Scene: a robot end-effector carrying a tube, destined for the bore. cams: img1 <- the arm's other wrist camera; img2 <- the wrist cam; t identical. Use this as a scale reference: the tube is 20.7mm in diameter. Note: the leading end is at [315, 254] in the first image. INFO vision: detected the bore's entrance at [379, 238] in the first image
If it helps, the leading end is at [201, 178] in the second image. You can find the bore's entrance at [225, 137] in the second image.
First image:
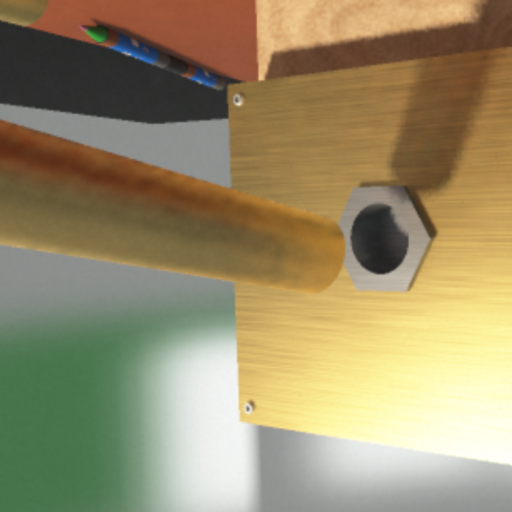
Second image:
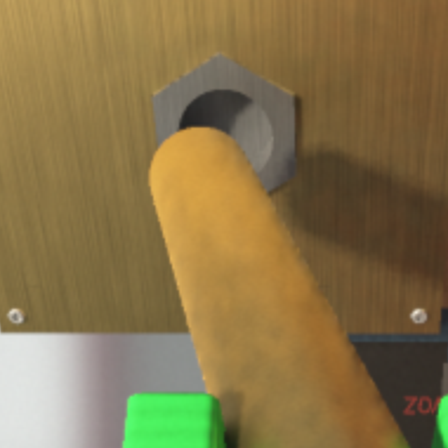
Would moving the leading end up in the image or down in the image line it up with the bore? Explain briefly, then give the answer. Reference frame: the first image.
Leading end at [315, 254], bore at [379, 238]
Gap along the axis ≈ 26.3 mm
Pushed straight in, it lands at [375, 248]
Its miss has a component of 8.8 px down in the image
Scale that way ≈ 3.35 px/mm
Offset = 8.8 / 3.35 = 2.6 mm
So: up
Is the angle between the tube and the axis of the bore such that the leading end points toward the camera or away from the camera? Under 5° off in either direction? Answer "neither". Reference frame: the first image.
neither
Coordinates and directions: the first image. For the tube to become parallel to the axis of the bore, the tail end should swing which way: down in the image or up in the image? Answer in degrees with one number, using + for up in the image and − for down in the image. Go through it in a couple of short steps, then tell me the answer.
Leading end at [315, 254]
50 mm back along its center line: [135, 213]
If it were straight, that would be at [142, 274]
The difference has a component of 61.4 px up in the image
At about 5.01 px/mm, that's 61.4 / 5.01 = 12.3 mm
Its tail end leans asin(12.3 / 50) = 14° that way, so its leading end points down in the image
So: -14
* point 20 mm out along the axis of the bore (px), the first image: [334, 243]
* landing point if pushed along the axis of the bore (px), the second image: [213, 132]
